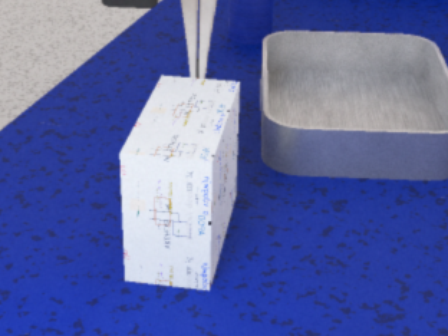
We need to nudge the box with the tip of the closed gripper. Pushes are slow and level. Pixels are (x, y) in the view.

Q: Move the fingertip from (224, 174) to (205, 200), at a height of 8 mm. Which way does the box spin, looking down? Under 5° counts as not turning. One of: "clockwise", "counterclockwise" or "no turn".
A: no turn
